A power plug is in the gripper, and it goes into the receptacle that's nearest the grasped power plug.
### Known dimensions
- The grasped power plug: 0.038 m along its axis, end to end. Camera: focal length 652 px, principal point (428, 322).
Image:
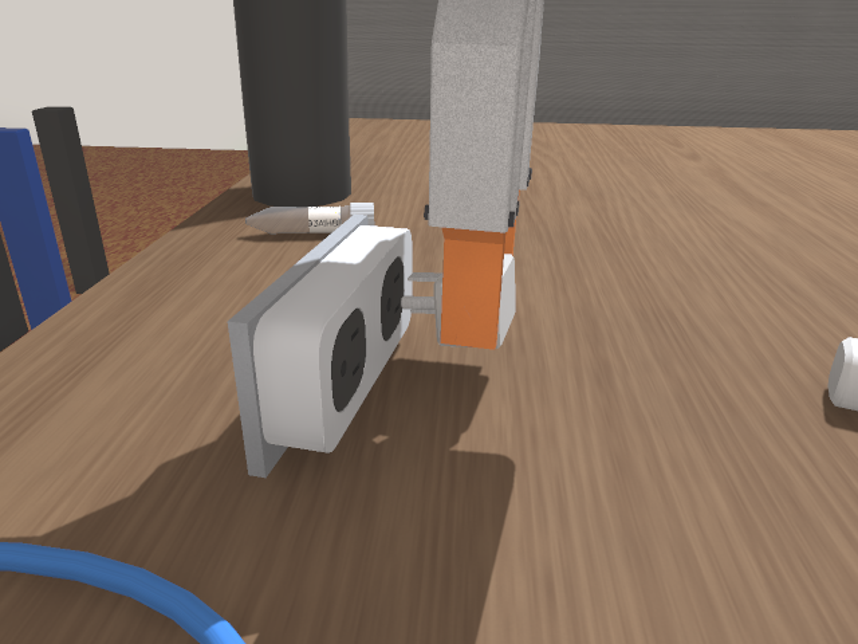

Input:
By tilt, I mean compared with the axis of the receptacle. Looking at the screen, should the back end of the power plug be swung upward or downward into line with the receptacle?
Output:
downward
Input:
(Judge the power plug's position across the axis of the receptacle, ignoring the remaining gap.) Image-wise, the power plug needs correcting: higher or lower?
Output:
Lower
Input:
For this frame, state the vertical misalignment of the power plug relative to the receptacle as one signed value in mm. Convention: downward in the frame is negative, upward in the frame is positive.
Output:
+1 mm
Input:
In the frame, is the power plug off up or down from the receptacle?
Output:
up
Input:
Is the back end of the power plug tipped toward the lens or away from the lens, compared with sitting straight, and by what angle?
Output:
Toward the lens, 4°
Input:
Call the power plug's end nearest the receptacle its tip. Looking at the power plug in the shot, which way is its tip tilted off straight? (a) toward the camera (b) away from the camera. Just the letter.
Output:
b
